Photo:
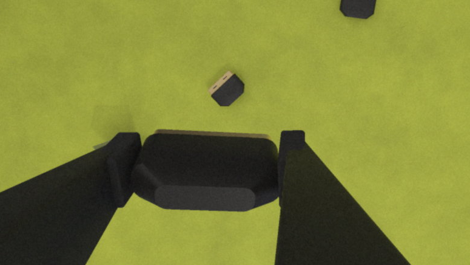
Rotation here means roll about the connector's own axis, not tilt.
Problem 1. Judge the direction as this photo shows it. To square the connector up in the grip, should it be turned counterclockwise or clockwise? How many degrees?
Counterclockwise, 7°
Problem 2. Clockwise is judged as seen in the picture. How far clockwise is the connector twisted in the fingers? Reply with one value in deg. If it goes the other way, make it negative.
7
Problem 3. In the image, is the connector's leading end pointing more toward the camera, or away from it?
Away
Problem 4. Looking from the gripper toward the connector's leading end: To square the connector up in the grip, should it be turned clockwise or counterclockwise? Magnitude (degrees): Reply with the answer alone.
Counterclockwise, 7°
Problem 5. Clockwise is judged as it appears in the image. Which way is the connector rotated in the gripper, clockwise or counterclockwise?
Clockwise
